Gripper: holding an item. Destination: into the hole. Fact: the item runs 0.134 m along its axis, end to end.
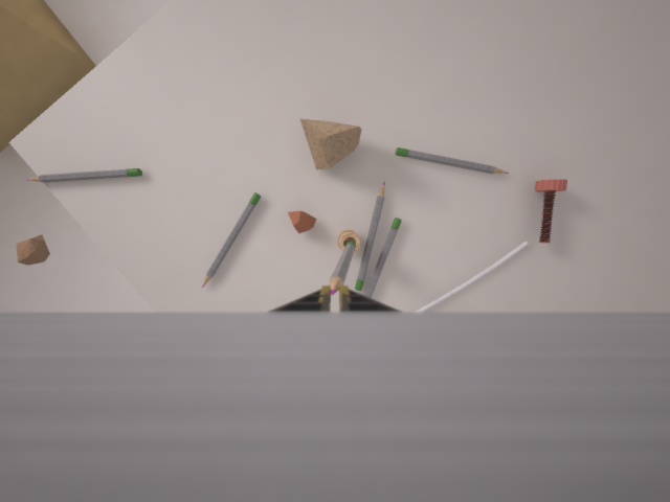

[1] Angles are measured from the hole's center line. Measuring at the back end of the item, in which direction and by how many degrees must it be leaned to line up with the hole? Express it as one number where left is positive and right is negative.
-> -7.4°
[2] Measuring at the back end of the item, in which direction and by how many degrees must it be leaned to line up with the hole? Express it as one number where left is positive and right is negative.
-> -7.4°
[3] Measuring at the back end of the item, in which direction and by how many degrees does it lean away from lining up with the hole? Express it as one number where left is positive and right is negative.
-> +7.4°
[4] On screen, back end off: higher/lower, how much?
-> Lower, 4.9°
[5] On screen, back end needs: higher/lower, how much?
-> Higher, 4.9°
